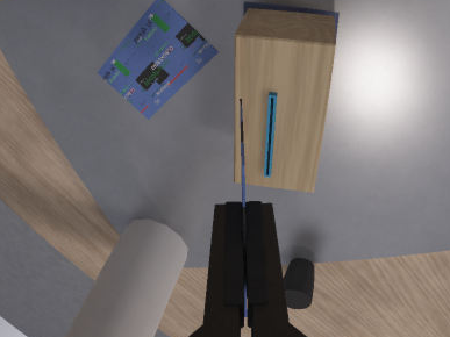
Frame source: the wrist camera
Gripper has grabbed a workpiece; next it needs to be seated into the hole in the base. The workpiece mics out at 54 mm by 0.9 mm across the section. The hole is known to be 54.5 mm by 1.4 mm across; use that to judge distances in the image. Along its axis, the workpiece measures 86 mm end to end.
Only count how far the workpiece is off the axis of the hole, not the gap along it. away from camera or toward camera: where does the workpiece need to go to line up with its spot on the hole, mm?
away from camera, 14 mm
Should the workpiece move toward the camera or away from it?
away
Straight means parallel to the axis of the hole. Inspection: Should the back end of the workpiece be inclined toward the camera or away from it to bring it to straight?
The back end should be inclined 20.6° away from the camera.
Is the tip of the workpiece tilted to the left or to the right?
The tip is tilted to the left.
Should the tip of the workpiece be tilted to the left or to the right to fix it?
The tip should be tilted to the right.
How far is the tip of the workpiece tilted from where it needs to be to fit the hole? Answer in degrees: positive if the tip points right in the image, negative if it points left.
-6.8°
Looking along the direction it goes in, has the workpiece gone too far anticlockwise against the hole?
Yes
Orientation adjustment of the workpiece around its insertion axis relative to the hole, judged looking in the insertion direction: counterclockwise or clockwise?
clockwise
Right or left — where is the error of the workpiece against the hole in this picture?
Left
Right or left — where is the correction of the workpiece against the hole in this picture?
Right
